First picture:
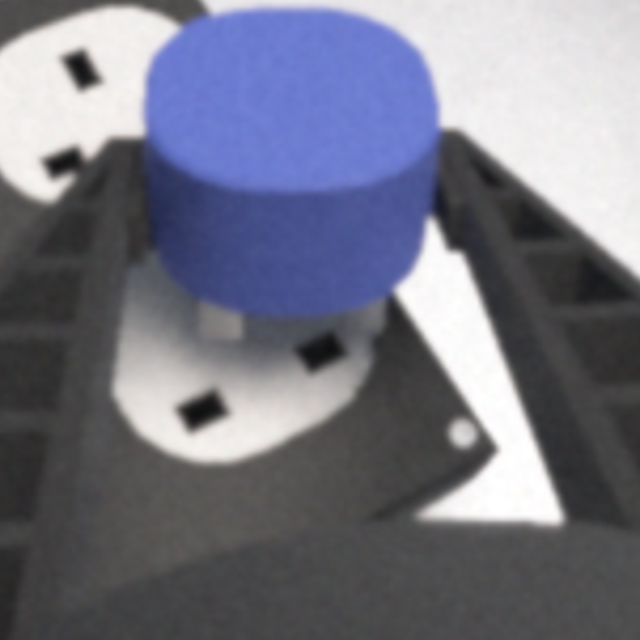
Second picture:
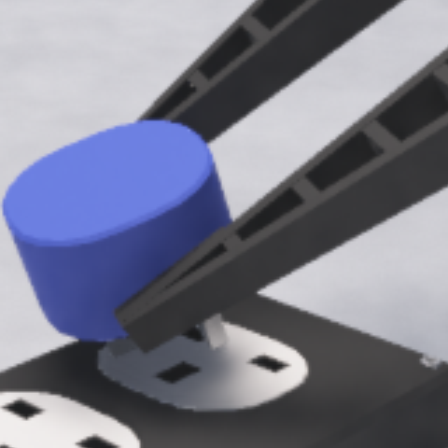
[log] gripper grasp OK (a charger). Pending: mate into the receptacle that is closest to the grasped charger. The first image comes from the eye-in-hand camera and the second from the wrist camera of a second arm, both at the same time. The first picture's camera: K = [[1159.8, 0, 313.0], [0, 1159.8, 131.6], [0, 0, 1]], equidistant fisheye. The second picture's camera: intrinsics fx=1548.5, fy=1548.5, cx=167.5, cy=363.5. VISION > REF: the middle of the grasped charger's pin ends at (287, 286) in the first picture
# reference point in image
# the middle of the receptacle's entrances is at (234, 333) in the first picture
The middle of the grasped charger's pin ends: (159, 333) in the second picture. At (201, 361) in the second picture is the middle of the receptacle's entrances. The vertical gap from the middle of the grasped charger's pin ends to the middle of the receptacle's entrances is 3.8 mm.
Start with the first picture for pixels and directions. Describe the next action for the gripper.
Swing the charger's tail end 9° right and 17° toward the camera, pivoting on its bottom. Turn it 28° counterclockwise, as seen from its tail end. Shift the charger 7 mm left and 9 mm toward the camera. Then slide it straight in.
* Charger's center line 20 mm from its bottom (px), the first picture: (288, 194)
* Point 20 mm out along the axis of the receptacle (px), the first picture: (244, 279)
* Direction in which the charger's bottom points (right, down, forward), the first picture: [-0.03, 0.79, 0.62]
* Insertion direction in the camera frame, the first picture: [-0.14, 0.55, 0.83]
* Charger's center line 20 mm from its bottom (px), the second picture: (133, 259)
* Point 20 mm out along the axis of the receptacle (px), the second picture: (203, 275)
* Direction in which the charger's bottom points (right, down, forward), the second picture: [0.27, 0.77, 0.58]
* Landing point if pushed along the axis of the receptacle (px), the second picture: (159, 349)
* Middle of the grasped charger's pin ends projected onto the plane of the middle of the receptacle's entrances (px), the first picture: (284, 296)
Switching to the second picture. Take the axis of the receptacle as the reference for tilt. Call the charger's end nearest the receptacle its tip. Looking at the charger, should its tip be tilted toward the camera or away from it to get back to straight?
toward
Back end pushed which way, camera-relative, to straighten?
Away from the camera.
